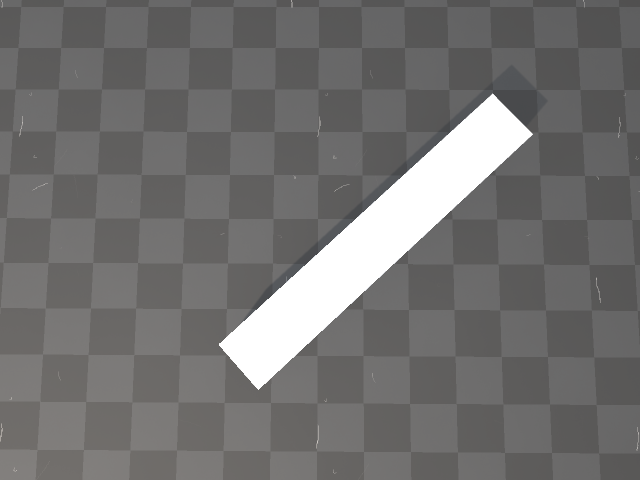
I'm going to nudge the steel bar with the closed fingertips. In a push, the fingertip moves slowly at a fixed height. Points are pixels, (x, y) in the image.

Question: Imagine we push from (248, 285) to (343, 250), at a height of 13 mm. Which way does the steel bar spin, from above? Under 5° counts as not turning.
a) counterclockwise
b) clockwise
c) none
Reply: a
